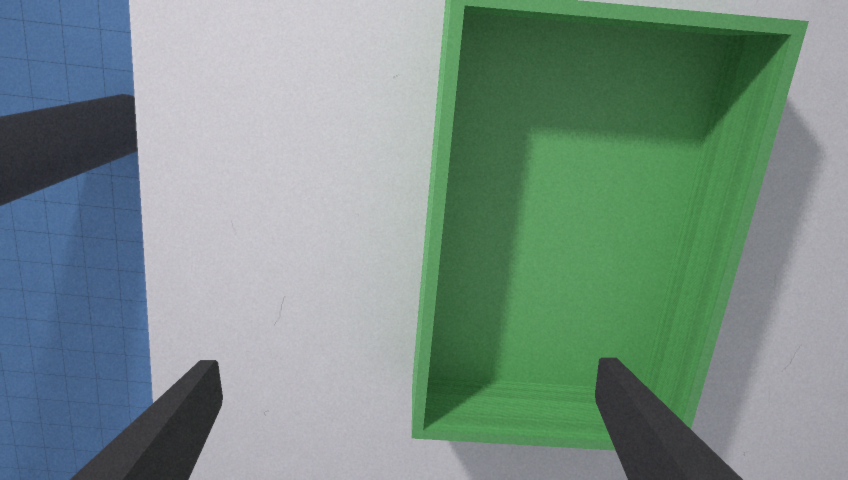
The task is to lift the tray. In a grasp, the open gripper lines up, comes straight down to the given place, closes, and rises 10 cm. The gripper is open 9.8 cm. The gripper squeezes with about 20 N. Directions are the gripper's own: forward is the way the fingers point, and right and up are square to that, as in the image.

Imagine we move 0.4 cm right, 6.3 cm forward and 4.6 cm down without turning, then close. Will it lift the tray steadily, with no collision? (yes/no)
yes
